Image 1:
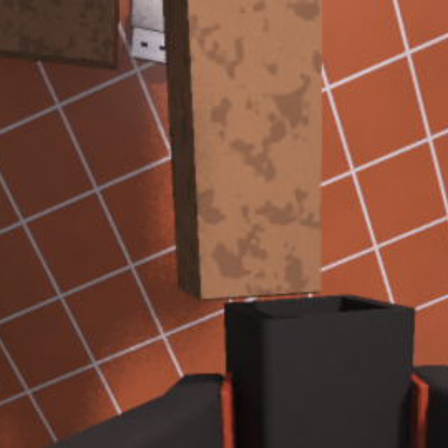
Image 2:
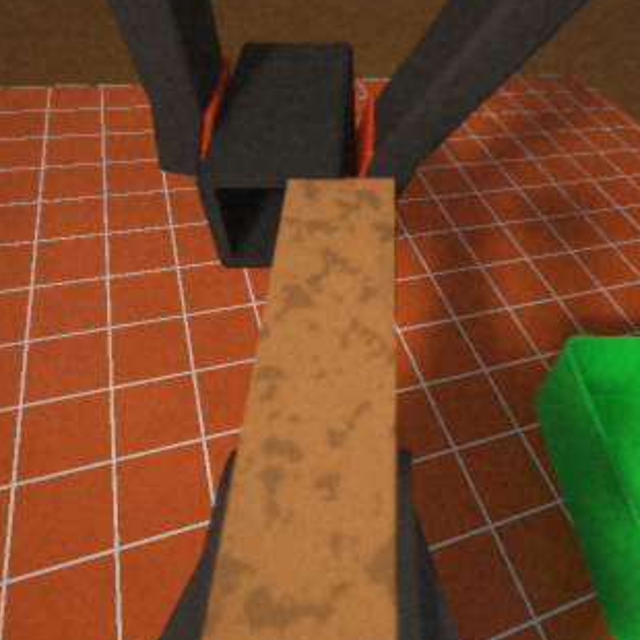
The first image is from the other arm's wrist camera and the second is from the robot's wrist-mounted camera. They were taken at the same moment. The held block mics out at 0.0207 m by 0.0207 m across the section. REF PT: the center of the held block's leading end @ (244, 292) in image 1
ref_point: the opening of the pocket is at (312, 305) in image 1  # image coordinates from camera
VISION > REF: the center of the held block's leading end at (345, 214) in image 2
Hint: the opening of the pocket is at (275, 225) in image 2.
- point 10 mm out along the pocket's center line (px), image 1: (312, 254)
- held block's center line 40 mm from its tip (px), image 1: (238, 46)
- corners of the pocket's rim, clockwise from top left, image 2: (213, 187), (323, 187), (331, 259), (233, 259)
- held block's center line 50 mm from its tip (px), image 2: (325, 455)
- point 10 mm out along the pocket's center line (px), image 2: (269, 260)
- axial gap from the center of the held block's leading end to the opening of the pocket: 4 mm
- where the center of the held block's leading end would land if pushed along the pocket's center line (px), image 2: (346, 200)
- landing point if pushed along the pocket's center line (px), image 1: (245, 316)
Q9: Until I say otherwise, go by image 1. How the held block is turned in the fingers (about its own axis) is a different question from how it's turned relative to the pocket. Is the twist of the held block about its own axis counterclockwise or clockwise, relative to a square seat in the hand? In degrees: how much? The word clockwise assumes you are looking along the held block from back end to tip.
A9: counterclockwise, 1 degree
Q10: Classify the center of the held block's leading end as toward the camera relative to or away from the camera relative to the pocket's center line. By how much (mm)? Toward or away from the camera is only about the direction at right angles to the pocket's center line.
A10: toward, 13 mm
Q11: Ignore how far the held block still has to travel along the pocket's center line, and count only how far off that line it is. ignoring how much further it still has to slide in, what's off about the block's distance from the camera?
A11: it's too close
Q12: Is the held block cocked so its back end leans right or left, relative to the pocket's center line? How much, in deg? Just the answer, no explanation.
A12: 0 degrees
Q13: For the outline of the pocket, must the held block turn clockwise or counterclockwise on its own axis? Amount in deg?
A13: clockwise, 1 degree
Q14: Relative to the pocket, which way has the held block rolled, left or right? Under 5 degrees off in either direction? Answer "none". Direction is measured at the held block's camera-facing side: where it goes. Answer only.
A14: none
